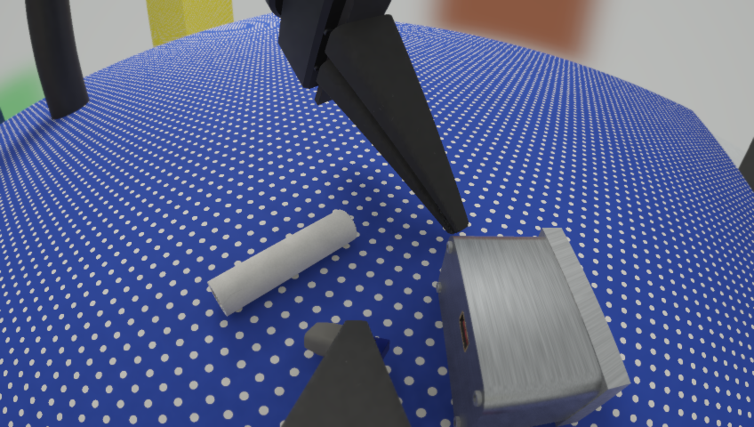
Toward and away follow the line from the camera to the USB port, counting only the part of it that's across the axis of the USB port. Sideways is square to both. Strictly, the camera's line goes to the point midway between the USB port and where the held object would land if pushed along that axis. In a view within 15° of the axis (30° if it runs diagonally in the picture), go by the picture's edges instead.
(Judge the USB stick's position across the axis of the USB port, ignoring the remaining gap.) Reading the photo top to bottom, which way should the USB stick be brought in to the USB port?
Toward the top
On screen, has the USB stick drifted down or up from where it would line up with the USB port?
Down
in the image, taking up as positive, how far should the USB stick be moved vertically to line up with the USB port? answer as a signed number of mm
+7.0 mm
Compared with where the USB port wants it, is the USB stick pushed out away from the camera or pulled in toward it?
Pushed out
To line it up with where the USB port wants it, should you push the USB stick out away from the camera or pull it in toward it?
Pull in
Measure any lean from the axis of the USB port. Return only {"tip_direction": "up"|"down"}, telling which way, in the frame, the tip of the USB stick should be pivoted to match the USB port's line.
{"tip_direction": "up"}
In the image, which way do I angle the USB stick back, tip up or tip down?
Tip up
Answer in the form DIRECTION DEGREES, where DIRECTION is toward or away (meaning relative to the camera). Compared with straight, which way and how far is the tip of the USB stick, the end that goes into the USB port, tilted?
toward 16
